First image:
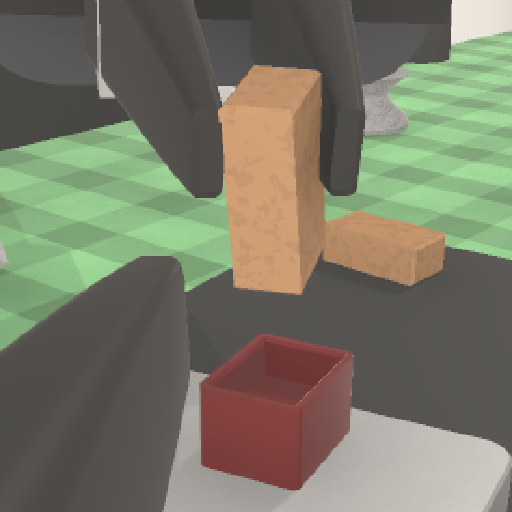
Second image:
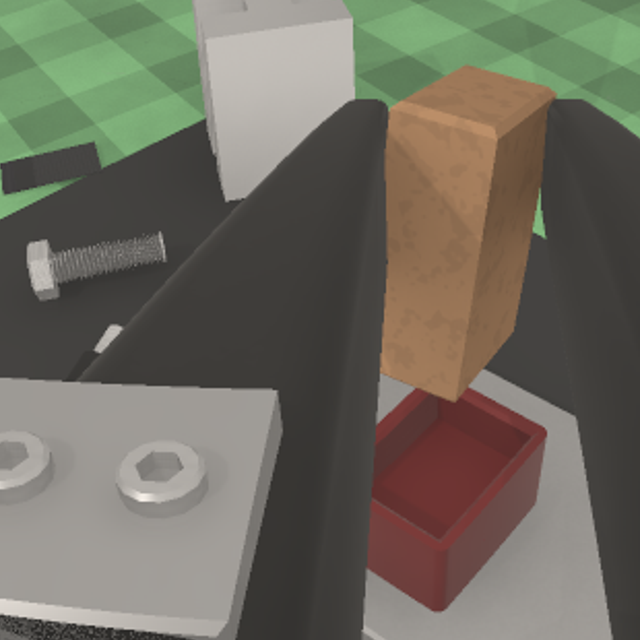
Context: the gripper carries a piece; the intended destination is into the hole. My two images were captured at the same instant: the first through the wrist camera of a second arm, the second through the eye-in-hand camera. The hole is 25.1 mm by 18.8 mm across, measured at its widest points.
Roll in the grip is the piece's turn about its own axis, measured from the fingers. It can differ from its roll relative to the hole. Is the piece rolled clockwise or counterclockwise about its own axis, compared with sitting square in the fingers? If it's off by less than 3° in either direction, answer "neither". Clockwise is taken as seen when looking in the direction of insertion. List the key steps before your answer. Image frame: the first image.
Across its tip, its midline runs from (253, 264) to (309, 270)
Square in the fingers, that would run from (252, 271) to (309, 263)
So it's rolled about 26° clockwise
Answer: clockwise

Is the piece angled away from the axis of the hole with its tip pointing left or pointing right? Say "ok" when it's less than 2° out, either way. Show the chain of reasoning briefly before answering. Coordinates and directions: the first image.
Tip at (281, 267)
30 mm back along its center line: (273, 131)
If it were straight, that would be at (283, 121)
The difference has a component of 10.1 px left
At about 5.26 px/mm, that's 10.1 / 5.26 = 1.9 mm
Its top leans asin(1.9 / 30) = 4° that way, so its tip points right
Answer: right

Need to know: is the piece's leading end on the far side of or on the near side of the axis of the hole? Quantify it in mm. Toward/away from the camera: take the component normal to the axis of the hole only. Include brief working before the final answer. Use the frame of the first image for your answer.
The first image: tip at (281, 267), hole at (279, 368)
The second image: tip at (440, 353), hole at (438, 454)
Let g be the gap along the axis, d the offset away from the first image's camera, and s the offset to the right in the first image
s ≈ 0.2 mm
In the first image it looks 20.6 mm out along the axis: 0.9 g + 0.44 d = 20.6
In the second image it looks 14.3 mm out along the axis: 0.62 g - 0.77 d + 0.13 s = 14.3
Solving: g = 22.9 mm, d = -0.1 mm
Answer: 0.1 mm to the near side

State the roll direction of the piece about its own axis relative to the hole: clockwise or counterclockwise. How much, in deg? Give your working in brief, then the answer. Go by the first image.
Across its tip, its midline runs from (253, 264) to (309, 270)
Matched to the hole, that would run from (255, 262) to (307, 273)
So it's rolled about 10° counterclockwise
Answer: 10° counterclockwise

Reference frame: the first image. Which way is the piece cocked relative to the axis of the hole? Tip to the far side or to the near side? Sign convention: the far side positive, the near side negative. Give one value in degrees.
11

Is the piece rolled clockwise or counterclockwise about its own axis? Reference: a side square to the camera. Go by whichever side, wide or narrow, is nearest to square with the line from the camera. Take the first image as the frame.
clockwise

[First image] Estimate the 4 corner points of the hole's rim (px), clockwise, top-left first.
(211, 383), (265, 338), (342, 354), (294, 403)

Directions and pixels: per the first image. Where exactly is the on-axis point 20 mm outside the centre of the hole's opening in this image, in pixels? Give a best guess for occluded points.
(280, 281)

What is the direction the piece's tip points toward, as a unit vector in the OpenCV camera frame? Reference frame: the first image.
[0.02, 0.81, 0.58]

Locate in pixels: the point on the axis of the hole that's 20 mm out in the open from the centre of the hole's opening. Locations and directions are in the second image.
(441, 368)

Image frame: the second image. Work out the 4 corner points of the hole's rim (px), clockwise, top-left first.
(341, 475), (438, 382), (532, 433), (439, 537)

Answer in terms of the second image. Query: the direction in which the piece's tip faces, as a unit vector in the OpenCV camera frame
[-0.12, 0.90, 0.41]

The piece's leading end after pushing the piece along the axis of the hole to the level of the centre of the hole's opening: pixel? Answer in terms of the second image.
(437, 454)

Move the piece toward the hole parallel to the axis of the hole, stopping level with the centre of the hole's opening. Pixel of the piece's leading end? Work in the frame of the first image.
(279, 368)
